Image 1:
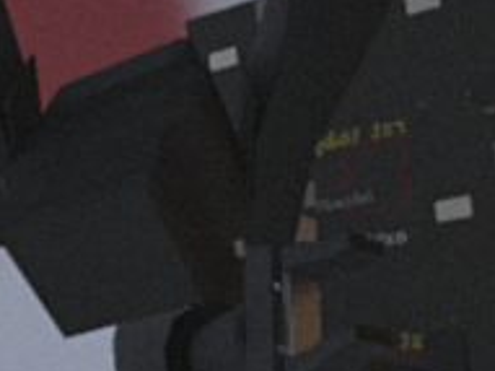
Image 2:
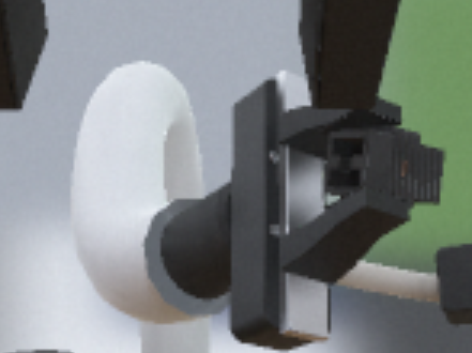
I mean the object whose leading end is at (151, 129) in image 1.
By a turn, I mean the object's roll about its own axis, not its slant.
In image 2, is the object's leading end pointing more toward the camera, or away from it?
Toward
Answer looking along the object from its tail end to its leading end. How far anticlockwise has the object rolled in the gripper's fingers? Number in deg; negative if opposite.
23
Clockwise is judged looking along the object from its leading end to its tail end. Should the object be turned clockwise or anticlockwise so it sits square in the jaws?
Anticlockwise
